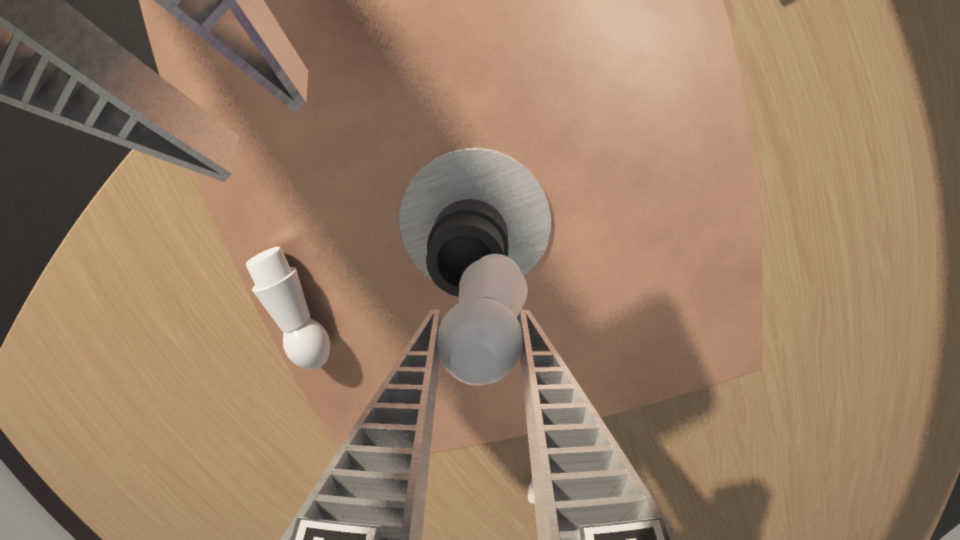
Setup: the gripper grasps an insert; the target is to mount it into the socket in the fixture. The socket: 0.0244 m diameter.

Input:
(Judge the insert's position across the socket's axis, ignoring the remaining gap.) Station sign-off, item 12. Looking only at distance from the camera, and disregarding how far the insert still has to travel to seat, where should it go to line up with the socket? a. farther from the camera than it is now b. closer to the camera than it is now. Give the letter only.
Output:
b

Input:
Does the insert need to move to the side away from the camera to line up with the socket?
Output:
No

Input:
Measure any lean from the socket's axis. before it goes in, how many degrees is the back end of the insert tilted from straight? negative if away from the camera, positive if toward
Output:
+3°

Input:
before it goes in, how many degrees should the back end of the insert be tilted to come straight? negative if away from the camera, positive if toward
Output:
-3°

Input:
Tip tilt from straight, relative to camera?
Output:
3° away from the camera.

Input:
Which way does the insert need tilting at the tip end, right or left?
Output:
Left

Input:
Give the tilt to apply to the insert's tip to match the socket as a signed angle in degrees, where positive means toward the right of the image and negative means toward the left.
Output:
-5°

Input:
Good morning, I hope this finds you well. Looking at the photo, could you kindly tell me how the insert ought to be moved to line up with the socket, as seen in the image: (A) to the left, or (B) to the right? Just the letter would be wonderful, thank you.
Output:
A
